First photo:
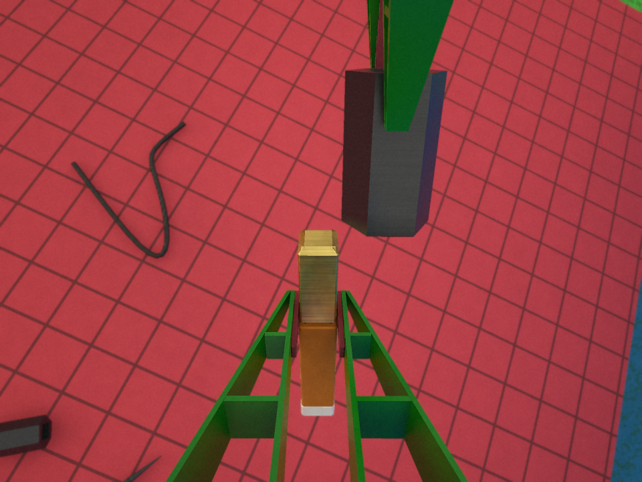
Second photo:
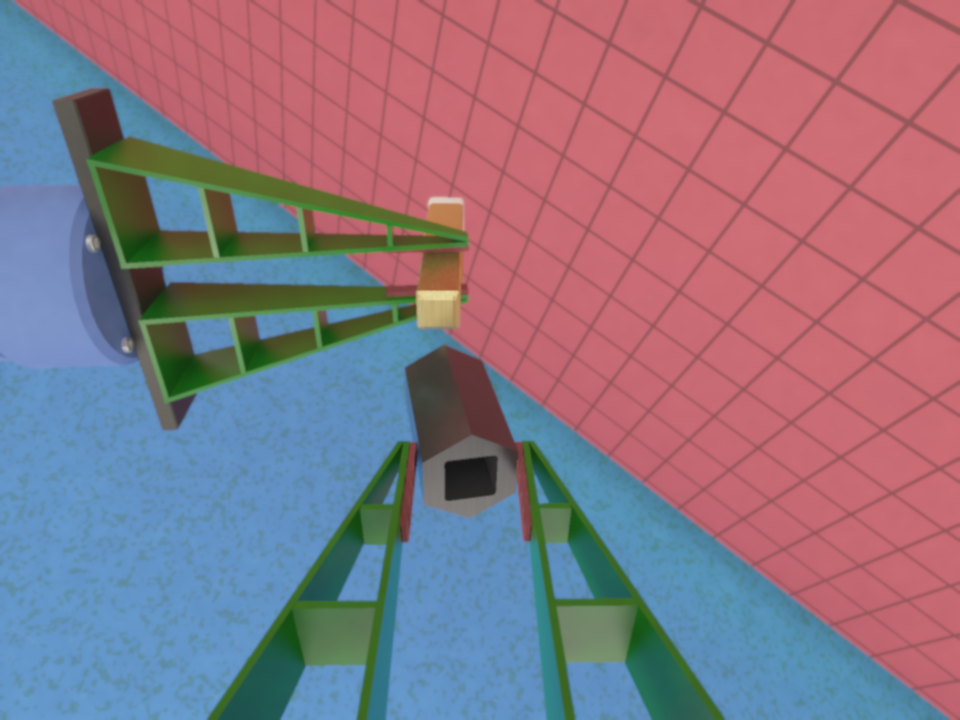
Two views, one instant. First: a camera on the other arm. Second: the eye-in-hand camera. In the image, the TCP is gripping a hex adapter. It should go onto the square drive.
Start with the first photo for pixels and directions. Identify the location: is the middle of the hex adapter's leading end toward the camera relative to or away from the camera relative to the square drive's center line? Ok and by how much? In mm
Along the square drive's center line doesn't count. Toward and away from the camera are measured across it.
3.5 mm away
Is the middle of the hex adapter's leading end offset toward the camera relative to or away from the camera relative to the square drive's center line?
away
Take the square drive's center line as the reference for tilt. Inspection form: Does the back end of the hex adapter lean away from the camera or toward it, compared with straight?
The back end leans 10° away from the camera.
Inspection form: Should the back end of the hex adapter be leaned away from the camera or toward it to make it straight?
The back end should be leaned 10° toward the camera.
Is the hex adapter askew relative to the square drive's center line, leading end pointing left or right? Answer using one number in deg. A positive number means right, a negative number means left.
1
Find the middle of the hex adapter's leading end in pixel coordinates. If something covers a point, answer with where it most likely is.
(384, 221)
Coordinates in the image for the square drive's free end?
(318, 238)
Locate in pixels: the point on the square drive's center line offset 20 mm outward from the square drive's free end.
(318, 181)
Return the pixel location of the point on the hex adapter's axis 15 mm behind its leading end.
(388, 174)
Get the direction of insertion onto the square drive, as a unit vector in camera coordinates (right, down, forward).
[-0.01, 0.80, 0.59]
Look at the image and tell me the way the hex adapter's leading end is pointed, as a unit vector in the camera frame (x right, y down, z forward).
[0.00, 0.90, 0.44]
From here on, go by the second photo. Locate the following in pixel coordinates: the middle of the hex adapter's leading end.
(443, 382)
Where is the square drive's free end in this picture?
(438, 313)
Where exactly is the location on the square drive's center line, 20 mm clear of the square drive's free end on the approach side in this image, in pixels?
(435, 348)
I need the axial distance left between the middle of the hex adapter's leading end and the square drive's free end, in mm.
5.6
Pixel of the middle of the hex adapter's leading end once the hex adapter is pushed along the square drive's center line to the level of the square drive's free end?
(444, 372)
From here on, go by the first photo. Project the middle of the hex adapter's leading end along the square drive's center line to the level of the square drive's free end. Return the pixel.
(382, 235)
